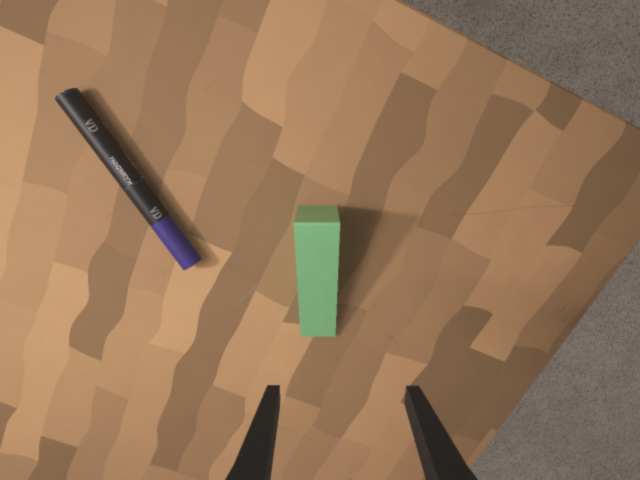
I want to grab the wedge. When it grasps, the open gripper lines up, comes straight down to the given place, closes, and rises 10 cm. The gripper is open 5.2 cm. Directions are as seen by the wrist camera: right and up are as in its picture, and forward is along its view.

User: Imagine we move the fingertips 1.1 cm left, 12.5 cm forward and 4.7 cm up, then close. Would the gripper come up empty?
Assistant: No

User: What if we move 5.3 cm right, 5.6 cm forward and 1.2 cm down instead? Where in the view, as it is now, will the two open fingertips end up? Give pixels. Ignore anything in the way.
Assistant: (384, 375) and (477, 375)

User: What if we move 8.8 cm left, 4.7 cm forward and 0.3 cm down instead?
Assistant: (127, 364) and (223, 364)

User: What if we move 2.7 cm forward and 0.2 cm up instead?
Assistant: (285, 368) and (392, 368)

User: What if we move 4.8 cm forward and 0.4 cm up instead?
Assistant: (289, 349) and (385, 350)
